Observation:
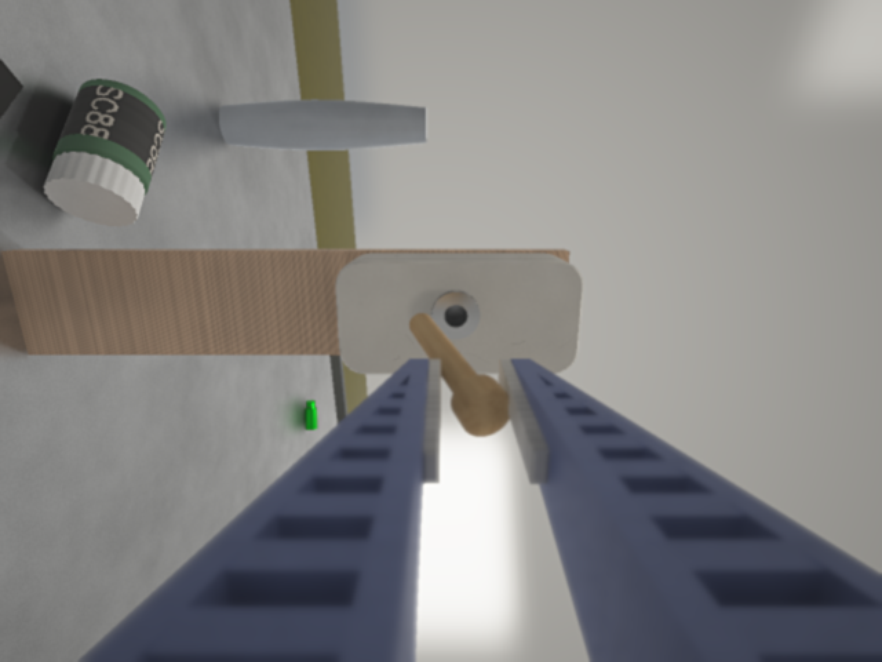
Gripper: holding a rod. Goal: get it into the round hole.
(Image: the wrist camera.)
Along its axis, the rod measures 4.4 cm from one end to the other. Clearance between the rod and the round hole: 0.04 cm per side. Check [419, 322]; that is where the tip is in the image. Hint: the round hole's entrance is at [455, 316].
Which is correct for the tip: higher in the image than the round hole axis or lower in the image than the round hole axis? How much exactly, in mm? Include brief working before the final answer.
Tip at [419, 322], round hole at [455, 316]
Gap along the axis ≈ 16.4 mm
Pushed straight in, it lands at [422, 308]
Its miss has a component of 7.6 px toward the top of the picture
Scale that way ≈ 3.27 px/mm
Offset = 7.6 / 3.27 = 2.3 mm
So: 2.3 mm higher
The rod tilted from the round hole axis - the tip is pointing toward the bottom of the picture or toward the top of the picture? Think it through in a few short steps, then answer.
Tip at [419, 322]
30 mm back along its center line: [460, 377]
If it were straight, that would be at [413, 361]
The difference has a component of 18.5 px toward the bottom of the picture
At about 4.62 px/mm, that's 18.5 / 4.62 = 4.0 mm
Its tail end leans asin(4.0 / 30) = 8° that way, so its tip points toward the top of the picture
So: up
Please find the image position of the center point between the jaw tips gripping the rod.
[469, 370]
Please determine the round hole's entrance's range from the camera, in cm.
13.8 cm
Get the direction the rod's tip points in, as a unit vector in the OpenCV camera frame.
[-0.32, -0.39, 0.87]
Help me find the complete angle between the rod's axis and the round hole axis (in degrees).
20
